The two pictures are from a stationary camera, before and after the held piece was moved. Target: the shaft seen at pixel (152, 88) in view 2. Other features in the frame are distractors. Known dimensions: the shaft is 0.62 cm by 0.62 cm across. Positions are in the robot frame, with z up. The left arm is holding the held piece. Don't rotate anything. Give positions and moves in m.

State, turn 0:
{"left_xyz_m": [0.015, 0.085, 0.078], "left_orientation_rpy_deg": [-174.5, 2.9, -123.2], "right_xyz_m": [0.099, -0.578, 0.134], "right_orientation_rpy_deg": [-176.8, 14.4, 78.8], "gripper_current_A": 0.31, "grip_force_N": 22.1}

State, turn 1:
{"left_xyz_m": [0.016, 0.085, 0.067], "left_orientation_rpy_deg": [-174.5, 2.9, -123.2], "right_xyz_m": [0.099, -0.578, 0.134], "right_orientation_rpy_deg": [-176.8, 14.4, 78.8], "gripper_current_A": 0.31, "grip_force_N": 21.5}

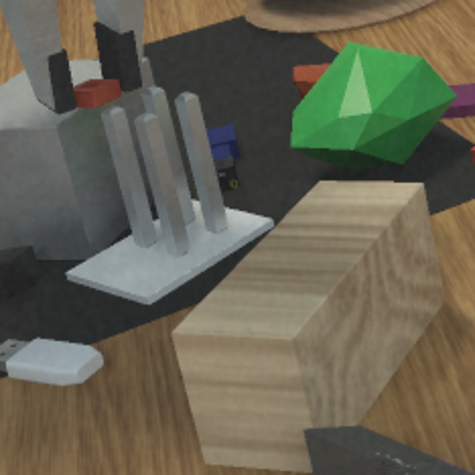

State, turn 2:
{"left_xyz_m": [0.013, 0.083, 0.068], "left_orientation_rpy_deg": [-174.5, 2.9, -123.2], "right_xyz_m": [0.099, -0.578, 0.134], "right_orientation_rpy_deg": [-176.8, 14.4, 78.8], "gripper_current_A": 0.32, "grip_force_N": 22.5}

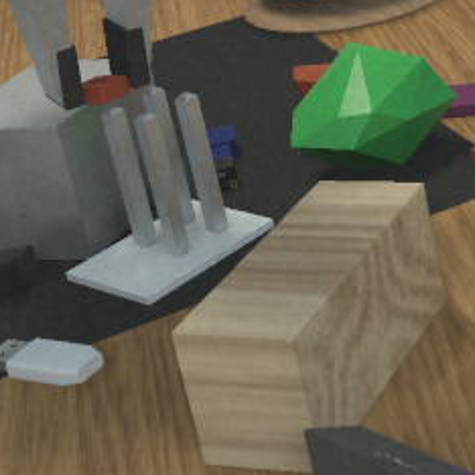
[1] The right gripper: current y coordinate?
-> -0.578
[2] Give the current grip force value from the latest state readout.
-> 22.5 N
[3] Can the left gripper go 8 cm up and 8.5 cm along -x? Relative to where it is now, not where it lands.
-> [-0.085, 0.000, 0.080]
